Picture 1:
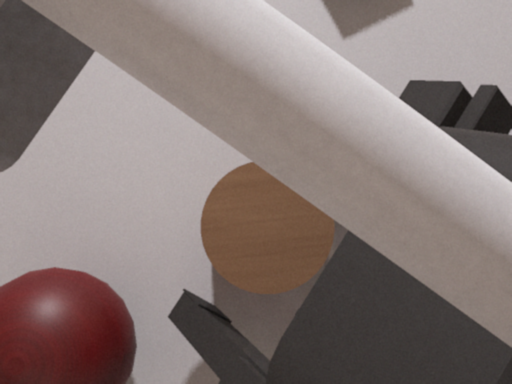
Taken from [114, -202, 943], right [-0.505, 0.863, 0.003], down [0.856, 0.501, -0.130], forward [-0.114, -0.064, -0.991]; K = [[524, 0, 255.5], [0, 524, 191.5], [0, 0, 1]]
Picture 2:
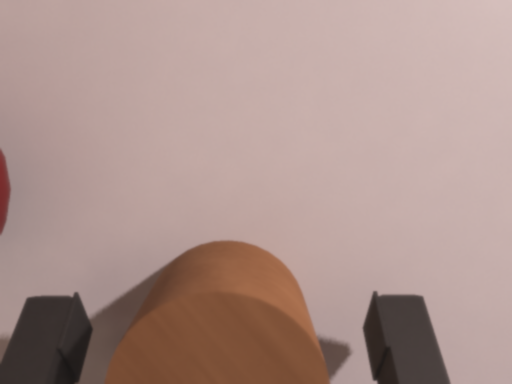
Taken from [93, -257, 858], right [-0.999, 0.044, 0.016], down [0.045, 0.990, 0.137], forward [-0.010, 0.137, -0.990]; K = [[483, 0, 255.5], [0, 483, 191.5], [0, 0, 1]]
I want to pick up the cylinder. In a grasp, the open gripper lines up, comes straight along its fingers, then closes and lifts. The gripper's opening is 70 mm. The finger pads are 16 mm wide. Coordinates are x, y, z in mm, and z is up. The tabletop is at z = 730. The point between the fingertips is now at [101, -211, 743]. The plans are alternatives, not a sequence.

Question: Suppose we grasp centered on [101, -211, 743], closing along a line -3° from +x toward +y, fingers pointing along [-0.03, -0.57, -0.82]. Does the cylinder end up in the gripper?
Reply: Yes

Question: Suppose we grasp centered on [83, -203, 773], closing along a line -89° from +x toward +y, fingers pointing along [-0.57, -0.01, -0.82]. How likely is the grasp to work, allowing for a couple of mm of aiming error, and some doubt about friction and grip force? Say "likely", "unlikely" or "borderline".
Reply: borderline

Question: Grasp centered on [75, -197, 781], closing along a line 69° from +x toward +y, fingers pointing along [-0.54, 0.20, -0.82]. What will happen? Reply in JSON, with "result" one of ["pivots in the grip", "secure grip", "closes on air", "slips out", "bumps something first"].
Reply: {"result": "closes on air"}

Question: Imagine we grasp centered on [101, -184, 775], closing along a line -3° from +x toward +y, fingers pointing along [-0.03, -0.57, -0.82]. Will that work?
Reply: No

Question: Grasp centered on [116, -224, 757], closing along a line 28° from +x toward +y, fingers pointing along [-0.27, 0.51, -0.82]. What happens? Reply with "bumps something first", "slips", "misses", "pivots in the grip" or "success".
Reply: slips

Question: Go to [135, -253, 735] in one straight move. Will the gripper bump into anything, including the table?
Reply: Yes.

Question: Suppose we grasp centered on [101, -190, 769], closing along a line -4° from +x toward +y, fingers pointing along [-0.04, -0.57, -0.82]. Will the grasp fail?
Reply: Yes.

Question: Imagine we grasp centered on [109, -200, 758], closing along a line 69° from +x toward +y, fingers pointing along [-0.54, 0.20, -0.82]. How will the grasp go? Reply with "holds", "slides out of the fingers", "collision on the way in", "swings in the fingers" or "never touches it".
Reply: holds

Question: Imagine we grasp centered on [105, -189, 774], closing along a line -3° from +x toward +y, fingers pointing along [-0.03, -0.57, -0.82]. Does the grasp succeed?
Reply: No

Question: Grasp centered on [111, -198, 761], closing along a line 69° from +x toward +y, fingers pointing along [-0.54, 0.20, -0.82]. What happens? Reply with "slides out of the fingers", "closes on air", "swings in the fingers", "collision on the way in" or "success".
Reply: success

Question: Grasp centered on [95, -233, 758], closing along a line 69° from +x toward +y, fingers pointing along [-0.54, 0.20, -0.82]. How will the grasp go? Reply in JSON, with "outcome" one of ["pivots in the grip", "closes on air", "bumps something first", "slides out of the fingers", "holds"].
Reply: {"outcome": "bumps something first"}

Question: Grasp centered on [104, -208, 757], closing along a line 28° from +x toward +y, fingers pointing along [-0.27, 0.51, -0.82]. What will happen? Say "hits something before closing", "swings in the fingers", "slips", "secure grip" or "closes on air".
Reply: secure grip
